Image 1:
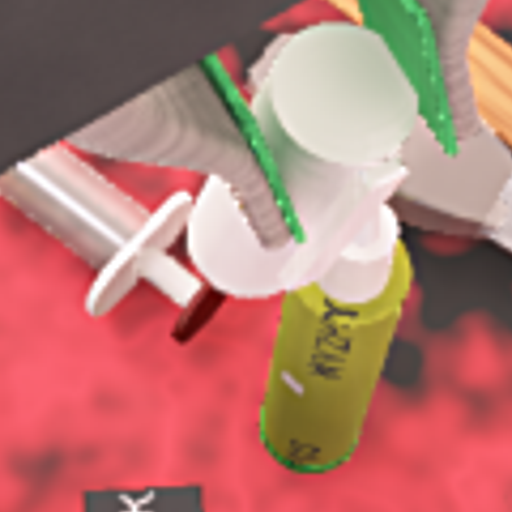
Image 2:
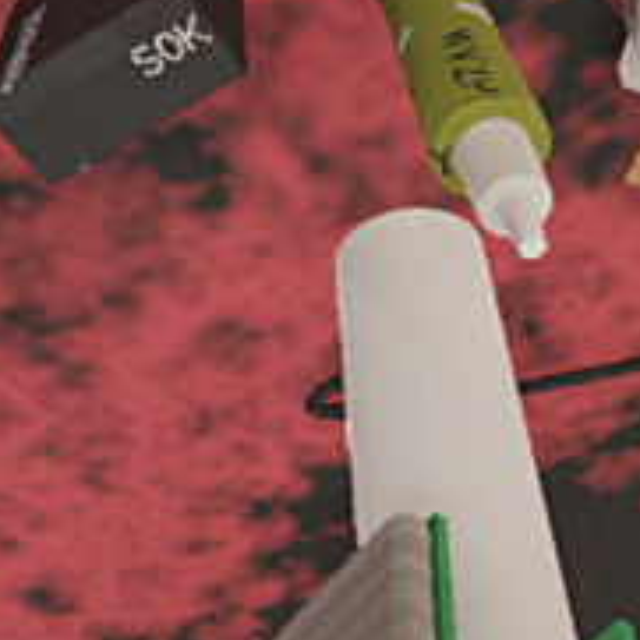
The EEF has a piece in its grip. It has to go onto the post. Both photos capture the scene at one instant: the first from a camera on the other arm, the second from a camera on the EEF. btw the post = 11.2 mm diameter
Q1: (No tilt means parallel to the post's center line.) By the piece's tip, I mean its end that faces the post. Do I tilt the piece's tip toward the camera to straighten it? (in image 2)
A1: No.
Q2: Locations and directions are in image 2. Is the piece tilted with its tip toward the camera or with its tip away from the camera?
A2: It's tilted 9° with its tip toward the camera.
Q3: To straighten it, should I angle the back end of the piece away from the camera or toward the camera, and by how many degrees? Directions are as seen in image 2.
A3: Toward the camera, 9 degrees
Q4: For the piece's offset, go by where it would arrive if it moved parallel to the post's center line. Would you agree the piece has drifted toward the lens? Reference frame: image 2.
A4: Yes
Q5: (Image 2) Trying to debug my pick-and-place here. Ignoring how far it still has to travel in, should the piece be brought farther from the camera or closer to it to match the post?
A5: Farther
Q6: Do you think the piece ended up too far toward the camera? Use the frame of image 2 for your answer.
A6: Yes
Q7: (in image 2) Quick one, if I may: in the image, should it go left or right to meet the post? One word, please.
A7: right
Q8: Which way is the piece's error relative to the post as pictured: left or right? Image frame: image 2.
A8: Left
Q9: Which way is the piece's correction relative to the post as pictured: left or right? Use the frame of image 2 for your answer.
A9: Right
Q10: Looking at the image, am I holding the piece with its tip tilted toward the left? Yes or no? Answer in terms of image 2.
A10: No
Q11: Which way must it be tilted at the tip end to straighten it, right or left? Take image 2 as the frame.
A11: left
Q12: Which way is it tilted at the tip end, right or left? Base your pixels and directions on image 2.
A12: right
